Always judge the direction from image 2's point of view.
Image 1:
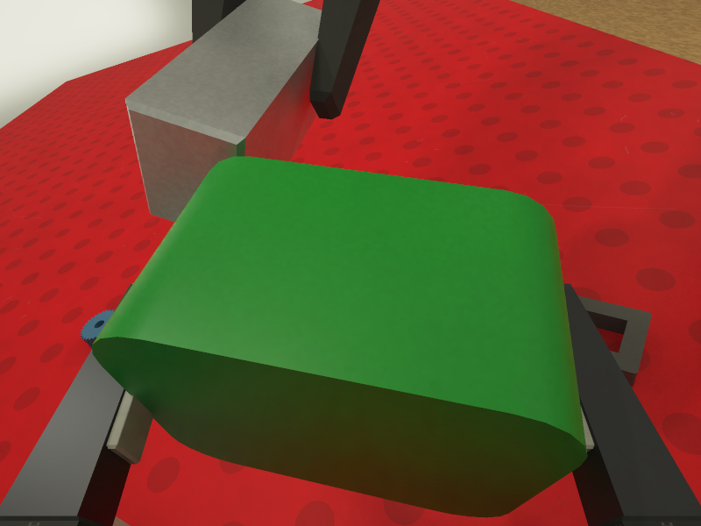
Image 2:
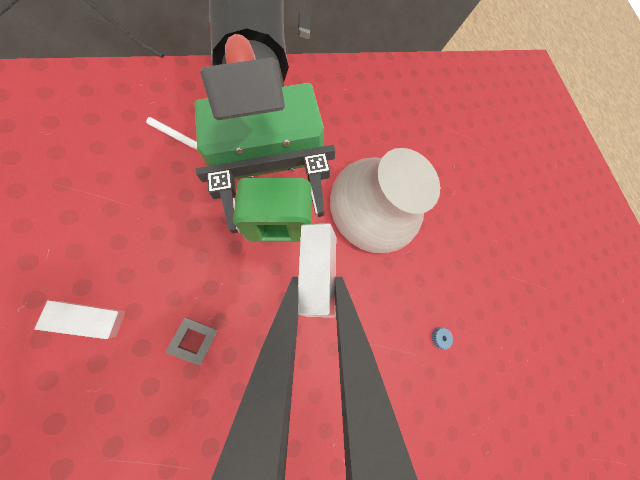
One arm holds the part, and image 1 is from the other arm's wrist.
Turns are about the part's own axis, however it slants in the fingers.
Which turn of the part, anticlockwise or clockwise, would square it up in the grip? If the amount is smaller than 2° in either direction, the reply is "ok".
Clockwise

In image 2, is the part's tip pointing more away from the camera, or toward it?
Away

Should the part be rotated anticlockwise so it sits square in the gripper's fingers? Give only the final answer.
No
